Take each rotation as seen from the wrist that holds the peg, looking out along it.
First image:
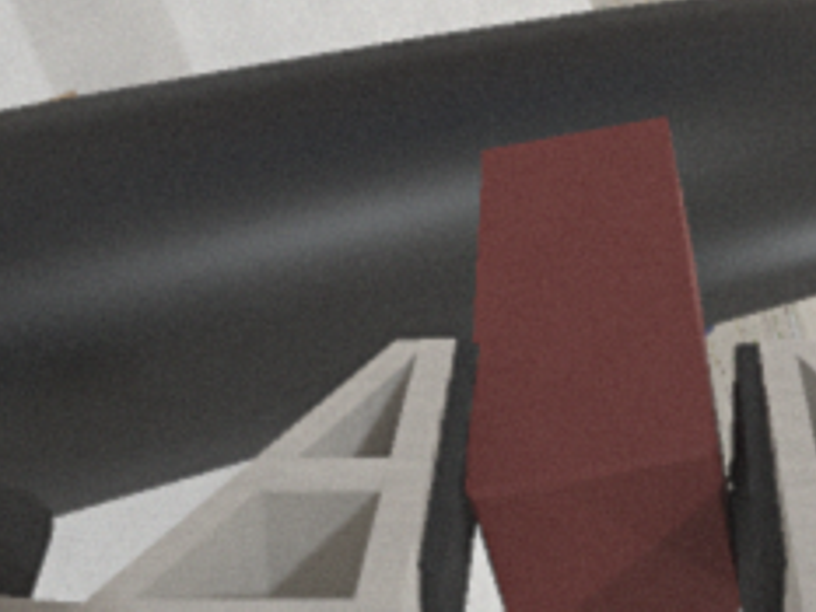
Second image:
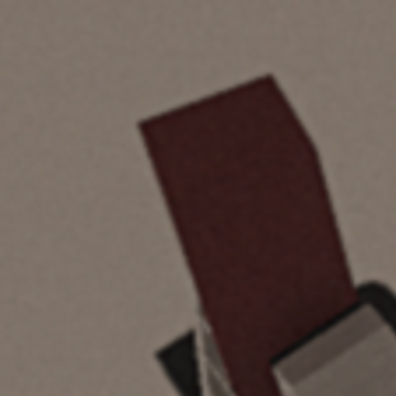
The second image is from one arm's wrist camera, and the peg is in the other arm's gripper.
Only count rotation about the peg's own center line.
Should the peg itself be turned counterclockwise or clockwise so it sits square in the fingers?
Clockwise
